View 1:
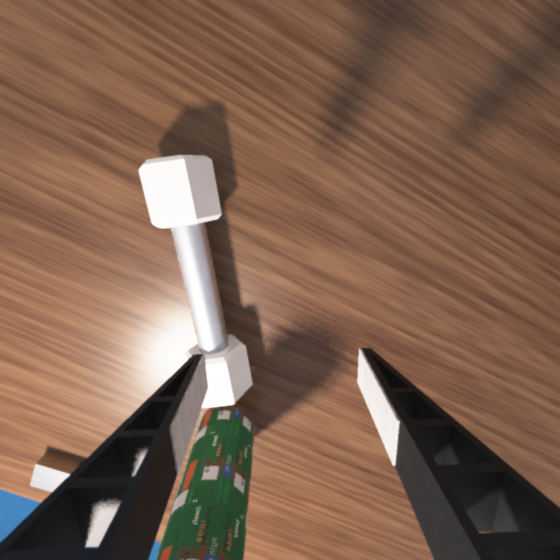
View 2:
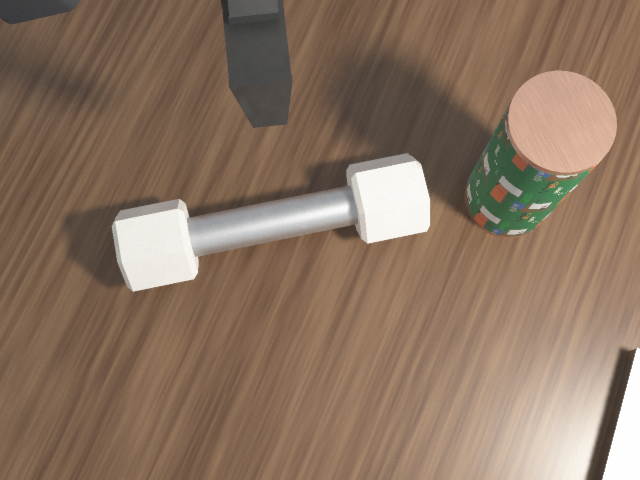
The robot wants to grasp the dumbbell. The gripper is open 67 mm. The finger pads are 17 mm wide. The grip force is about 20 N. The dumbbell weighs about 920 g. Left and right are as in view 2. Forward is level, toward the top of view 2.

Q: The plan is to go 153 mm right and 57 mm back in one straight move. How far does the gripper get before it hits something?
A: About 141 mm
